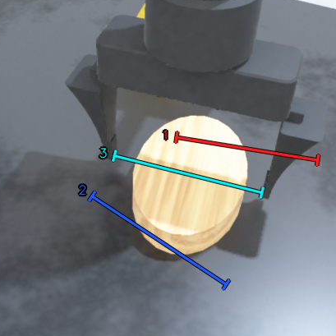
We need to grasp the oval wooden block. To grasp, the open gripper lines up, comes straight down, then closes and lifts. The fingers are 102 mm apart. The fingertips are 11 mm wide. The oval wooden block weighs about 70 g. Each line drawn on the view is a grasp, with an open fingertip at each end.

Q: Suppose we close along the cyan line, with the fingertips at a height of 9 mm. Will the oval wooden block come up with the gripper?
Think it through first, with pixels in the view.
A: Open fingertips: (114, 155) and (261, 192)
Way in: clear.
The fingers overlap it by 10 mm from their tips.
Width at the pads: 72 mm
Once gripped, the pads press on it head-on.
Weight: about 70 g
Center of mass: (189, 178), 4 mm horizontally from the middle of where it's gripped
The pads can hold that.
Answer: Yes.
